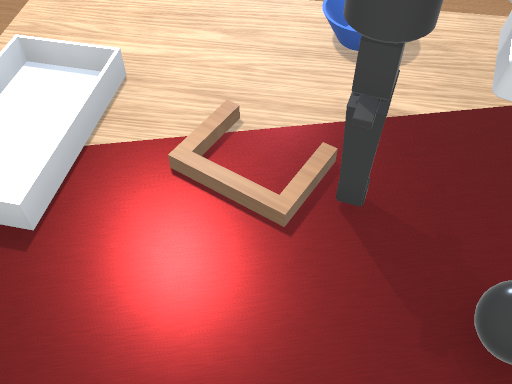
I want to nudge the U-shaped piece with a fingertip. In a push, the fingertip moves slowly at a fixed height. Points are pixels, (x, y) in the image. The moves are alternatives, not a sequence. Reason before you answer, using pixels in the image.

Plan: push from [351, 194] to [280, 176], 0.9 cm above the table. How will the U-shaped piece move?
Center of mass: [245, 166]
Looking along the push, its line passes 0.1 cm left of the center of mass.
That leaves almost no lever to turn it.
Answer: It slides along with almost no turn.

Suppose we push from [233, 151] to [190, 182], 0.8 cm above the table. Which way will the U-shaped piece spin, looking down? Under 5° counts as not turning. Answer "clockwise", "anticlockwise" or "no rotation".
Center of mass: [245, 166]
Looking along the push, its line passes 2.2 cm right of the center of mass.
Pushing on the right turns it counterclockwise.
Answer: anticlockwise

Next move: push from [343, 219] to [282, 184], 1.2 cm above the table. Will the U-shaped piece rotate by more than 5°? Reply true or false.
Center of mass: [245, 166]
Looking along the push, its line passes 0.1 cm right of the center of mass.
That leaves almost no lever to turn it.
Answer: false
